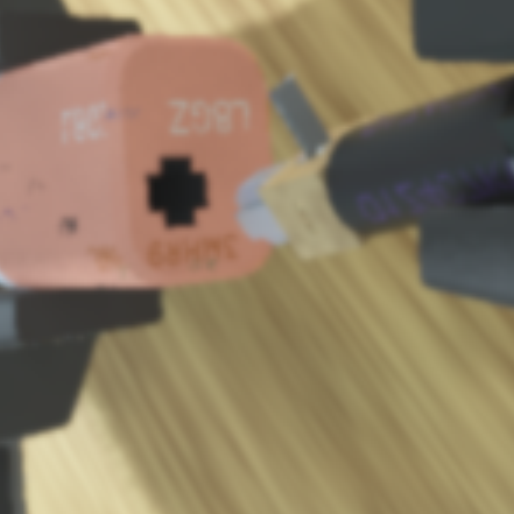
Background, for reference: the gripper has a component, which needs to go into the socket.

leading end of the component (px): [251, 211]
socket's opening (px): [178, 191]
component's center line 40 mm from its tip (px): [492, 145]
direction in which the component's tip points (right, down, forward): [-0.66, 0.19, 0.72]
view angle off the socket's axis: 33°
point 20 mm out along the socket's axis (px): [274, 180]
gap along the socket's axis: 14 mm
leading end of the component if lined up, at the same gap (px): [243, 184]
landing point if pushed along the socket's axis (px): [186, 217]

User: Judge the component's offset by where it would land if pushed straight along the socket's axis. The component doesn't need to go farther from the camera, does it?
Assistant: No, it doesn't.

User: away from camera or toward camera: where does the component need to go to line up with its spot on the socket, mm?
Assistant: toward camera, 1 mm

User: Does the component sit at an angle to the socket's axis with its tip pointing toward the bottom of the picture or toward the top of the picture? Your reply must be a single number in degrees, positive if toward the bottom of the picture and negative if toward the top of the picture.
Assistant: 6

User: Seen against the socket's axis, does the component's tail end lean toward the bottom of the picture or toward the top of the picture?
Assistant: up

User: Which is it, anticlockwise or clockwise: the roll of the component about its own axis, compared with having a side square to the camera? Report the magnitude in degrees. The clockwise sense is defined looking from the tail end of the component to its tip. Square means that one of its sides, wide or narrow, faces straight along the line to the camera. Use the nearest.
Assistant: anticlockwise, 21°

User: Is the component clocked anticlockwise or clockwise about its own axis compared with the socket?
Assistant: anticlockwise
